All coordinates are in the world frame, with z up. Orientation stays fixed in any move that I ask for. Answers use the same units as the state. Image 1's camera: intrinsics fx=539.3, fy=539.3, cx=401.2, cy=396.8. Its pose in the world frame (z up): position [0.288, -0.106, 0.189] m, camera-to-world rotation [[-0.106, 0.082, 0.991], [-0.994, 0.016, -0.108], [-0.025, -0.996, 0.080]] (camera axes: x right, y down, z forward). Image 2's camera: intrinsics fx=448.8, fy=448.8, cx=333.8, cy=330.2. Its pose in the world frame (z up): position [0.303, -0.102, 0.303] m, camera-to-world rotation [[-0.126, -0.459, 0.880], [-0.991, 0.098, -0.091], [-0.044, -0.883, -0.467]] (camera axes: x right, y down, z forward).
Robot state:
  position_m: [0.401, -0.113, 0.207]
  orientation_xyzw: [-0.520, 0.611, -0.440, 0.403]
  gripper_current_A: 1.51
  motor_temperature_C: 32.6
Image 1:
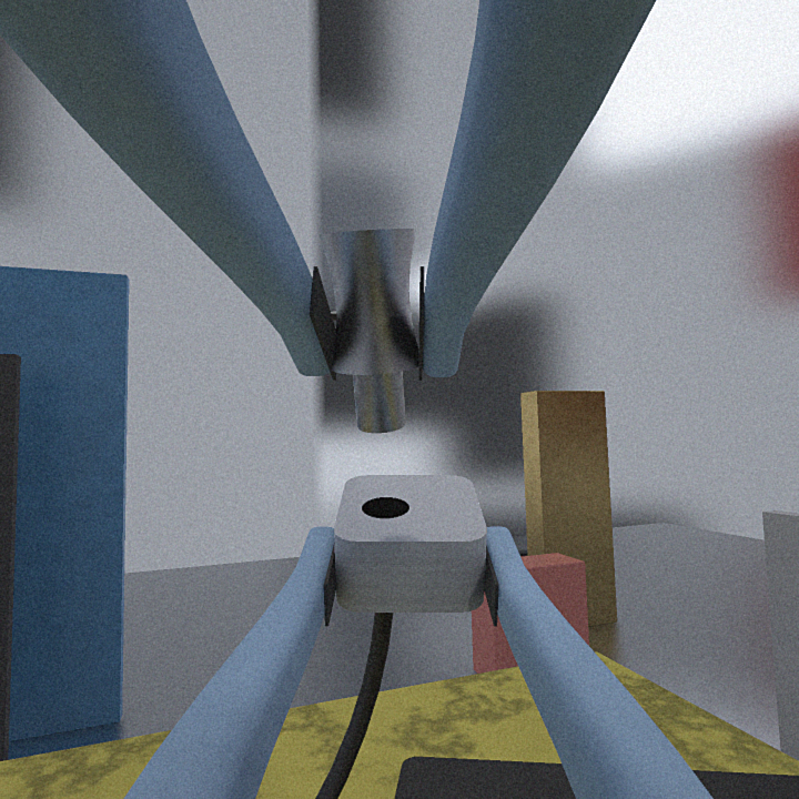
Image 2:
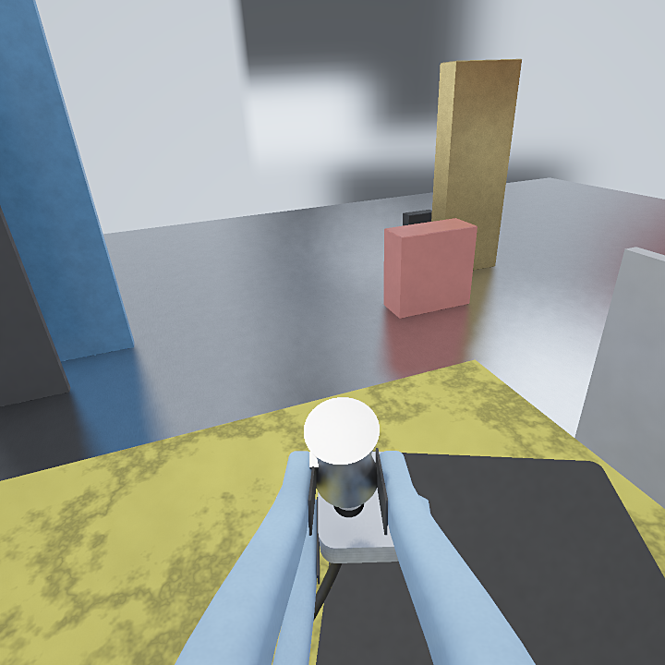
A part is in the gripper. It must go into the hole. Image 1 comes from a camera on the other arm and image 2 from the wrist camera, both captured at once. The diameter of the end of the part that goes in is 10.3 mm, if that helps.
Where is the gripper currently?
[0.401, -0.113, 0.207]
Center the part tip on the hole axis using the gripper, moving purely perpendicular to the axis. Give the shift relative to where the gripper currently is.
[0.006, -0.001, 0.002]
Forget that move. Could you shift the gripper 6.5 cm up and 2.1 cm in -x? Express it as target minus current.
[-0.021, 0.000, 0.065]
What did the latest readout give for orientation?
[-0.520, 0.611, -0.440, 0.403]
